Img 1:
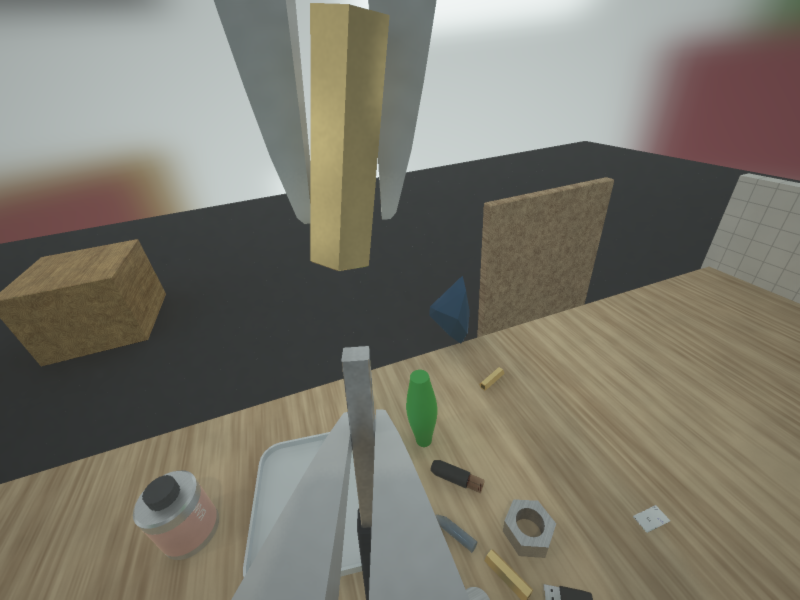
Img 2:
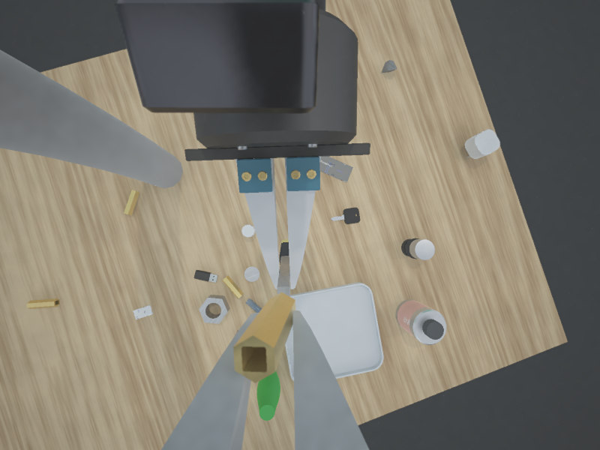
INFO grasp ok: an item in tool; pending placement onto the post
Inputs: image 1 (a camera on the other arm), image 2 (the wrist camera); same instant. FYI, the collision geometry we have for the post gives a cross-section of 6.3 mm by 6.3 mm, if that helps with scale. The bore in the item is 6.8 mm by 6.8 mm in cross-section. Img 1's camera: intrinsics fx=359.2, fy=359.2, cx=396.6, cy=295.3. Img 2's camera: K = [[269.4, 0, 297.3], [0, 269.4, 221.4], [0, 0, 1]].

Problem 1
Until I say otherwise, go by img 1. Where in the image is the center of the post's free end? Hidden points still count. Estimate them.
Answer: [355, 353]
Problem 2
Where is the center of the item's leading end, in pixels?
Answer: [341, 258]
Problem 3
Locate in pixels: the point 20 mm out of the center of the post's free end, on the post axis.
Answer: [347, 274]
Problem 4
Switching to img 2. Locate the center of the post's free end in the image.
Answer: [283, 292]
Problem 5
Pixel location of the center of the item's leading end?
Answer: [282, 307]
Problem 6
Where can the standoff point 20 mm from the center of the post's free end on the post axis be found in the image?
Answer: [282, 311]
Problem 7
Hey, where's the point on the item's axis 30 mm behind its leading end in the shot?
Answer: [263, 342]
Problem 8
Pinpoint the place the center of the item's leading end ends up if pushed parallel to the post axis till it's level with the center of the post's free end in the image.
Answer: [284, 284]
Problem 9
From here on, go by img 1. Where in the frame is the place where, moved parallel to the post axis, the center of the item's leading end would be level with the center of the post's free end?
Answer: [352, 364]
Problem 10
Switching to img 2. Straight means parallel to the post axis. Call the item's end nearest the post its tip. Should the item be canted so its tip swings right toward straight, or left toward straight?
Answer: Left
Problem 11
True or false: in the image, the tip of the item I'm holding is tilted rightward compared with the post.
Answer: True
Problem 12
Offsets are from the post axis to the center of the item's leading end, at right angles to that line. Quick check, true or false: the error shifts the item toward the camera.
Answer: True
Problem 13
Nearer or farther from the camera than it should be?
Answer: nearer
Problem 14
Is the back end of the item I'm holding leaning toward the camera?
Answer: Yes.
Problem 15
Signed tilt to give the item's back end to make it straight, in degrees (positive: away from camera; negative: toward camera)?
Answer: +6°
